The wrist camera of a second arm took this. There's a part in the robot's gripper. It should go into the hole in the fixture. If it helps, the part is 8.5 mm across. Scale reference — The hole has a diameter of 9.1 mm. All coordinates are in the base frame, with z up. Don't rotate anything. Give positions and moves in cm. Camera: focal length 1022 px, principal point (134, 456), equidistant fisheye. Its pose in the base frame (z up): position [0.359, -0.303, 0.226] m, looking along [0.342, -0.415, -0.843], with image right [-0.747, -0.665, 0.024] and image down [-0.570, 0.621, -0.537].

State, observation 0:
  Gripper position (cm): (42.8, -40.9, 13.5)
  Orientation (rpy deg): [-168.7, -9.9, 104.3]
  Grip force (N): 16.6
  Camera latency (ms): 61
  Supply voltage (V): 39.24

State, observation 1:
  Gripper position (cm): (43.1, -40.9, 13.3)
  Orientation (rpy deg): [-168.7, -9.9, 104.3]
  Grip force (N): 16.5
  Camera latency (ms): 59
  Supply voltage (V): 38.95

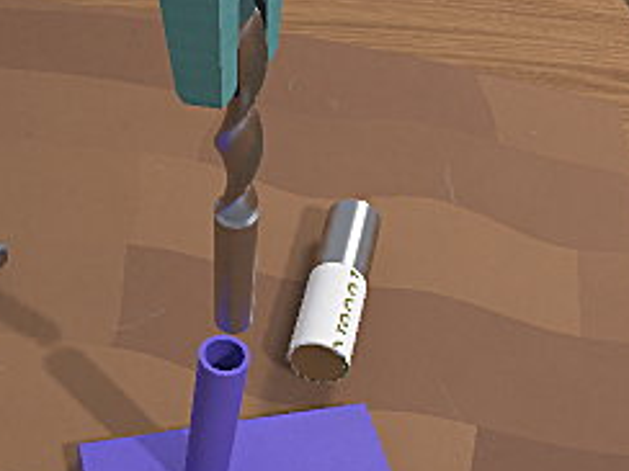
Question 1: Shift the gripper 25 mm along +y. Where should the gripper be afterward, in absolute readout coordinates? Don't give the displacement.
(43.1, -38.4, 13.3)

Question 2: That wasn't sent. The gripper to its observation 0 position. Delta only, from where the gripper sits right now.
(-0.3, 0.0, 0.2)

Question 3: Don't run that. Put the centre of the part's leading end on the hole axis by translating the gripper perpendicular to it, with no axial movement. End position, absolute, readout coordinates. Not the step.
(43.0, -40.6, 13.3)
